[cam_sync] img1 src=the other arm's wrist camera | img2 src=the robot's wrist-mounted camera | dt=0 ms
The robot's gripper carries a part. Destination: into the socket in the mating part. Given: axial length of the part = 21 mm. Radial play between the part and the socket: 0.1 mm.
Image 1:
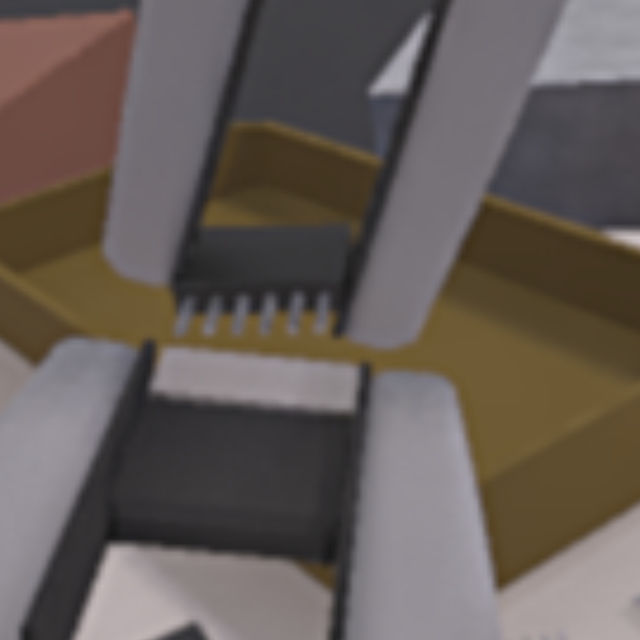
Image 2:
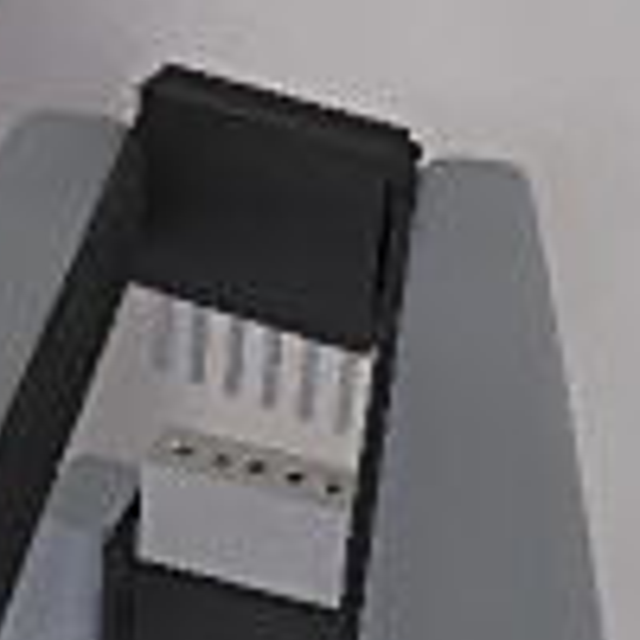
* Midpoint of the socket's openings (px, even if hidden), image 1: (261, 377)
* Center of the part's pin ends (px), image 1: (250, 330)
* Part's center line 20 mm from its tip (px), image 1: (273, 243)
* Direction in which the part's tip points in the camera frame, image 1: [-0.01, 0.35, -0.94]
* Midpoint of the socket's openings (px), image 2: (277, 471)
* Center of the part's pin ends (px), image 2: (250, 398)
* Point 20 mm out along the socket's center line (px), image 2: (303, 200)
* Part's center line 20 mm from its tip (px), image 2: (273, 115)
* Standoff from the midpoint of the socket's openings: 6.1 mm
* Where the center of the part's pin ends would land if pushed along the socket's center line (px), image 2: (243, 478)
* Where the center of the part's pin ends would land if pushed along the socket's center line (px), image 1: (241, 361)

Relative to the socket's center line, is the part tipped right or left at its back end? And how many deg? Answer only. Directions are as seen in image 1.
0 degrees

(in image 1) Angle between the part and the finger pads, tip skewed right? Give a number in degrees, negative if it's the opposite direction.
0

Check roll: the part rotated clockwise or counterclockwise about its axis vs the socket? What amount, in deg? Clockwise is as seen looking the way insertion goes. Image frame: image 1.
Clockwise, 7 degrees

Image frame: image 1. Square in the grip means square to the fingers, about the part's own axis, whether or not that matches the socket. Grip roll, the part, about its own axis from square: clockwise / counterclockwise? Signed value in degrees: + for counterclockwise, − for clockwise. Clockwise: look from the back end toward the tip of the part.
-19
